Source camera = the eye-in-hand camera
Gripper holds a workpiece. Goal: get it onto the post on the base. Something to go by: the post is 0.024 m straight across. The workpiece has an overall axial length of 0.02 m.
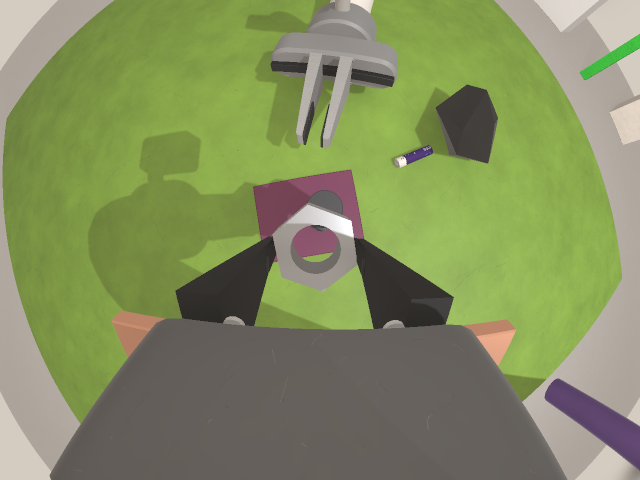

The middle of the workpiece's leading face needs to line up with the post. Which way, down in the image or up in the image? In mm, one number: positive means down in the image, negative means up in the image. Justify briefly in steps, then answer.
Lower end at (315, 241), post at (324, 207)
Gap along the axis ≈ 15.5 mm
Pushed straight on, it lands at (315, 241)
Its miss has a component of 33.6 px down in the image
Scale that way ≈ 1.6 px/mm
Offset = 33.6 / 1.6 = 21.0 mm
Final answer: -21.0

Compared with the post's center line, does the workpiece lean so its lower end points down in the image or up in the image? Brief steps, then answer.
Lower end at (315, 241)
20 mm back along its center line: (315, 249)
If it were straight, that would be at (315, 241)
The difference has a component of 8.5 px down in the image
At about 2.06 px/mm, that's 8.5 / 2.06 = 4.1 mm
Its tail end leans asin(4.1 / 20) = 12° that way, so its lower end points up in the image
Final answer: up

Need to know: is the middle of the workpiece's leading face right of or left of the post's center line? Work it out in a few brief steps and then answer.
Lower end at (315, 241), post at (324, 207)
Gap along the axis ≈ 15.5 mm
Pushed straight on, it lands at (315, 241)
Its miss has a component of 9.7 px left
Scale that way ≈ 1.61 px/mm
Offset = 9.7 / 1.61 = 6.0 mm
Final answer: left

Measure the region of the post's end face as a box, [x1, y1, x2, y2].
[307, 190, 342, 224]

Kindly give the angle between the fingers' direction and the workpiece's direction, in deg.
7°

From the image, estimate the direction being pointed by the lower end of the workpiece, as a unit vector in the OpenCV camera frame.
[-0.01, -0.21, 0.98]
